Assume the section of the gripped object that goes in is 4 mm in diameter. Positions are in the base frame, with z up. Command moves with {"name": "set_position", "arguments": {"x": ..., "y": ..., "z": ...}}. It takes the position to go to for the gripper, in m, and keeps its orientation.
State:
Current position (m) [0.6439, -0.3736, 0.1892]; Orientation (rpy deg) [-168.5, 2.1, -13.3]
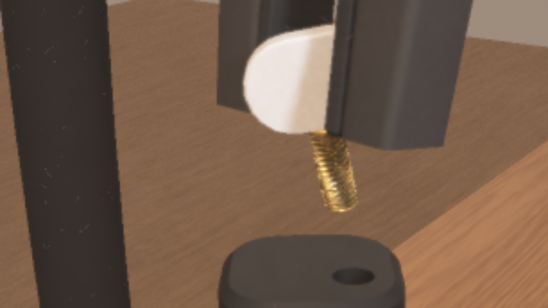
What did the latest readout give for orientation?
[-168.5, 2.1, -13.3]
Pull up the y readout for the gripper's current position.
-0.3736
